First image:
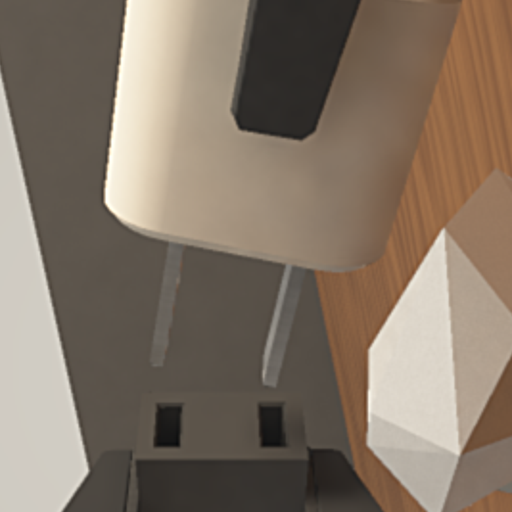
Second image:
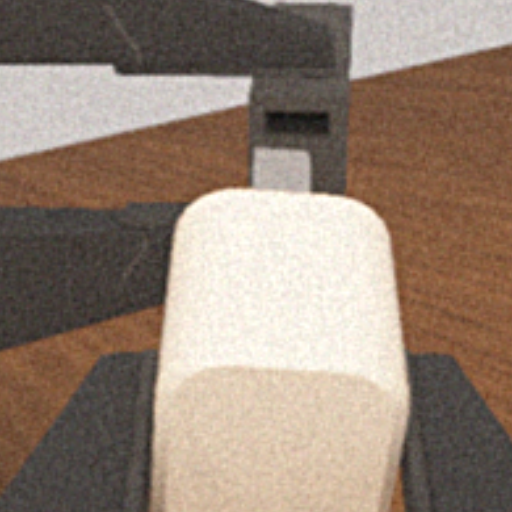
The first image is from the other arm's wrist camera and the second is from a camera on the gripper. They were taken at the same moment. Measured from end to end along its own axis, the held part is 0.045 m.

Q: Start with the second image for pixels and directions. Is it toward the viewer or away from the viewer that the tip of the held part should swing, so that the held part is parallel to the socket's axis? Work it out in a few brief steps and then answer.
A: Tip at (276, 199)
30 mm back along its center line: (276, 365)
If it were straight, that would be at (255, 318)
The difference has a component of 45.4 px away from the viewer
At about 8.89 px/mm, that's 45.4 / 8.89 = 5.1 mm
Its rear end leans asin(5.1 / 30) = 10° that way, so its tip points toward the viewer
Answer: Away

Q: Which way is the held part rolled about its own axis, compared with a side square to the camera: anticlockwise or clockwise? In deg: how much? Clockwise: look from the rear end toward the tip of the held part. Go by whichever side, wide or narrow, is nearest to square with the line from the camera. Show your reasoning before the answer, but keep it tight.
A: Across its tip, its midline runs from (250, 197) to (303, 201)
Square to the camera, that would run from (250, 199) to (303, 199)
So it's rolled about 5° clockwise
Answer: 5 degrees clockwise

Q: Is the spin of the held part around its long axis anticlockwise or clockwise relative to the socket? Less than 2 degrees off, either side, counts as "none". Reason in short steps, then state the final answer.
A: Across its tip, its midline runs from (250, 197) to (303, 201)
Matched to the socket, that would run from (250, 199) to (303, 199)
So it's rolled about 5° clockwise
Answer: Clockwise

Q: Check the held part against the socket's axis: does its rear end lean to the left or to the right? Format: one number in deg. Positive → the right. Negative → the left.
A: 5

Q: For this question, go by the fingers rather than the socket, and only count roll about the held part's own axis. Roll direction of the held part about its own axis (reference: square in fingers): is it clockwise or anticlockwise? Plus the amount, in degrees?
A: 5 degrees clockwise
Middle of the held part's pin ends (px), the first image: (214, 362)
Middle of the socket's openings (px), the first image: (221, 424)
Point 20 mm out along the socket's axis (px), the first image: (220, 286)
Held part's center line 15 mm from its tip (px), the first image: (238, 245)
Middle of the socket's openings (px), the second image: (296, 172)
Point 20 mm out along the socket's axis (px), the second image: (286, 237)
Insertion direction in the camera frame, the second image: [0.07, -0.41, 0.91]
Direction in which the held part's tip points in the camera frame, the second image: [0.00, -0.57, 0.82]
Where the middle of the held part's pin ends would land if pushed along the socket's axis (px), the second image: (282, 166)
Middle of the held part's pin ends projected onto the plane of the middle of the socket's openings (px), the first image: (214, 434)
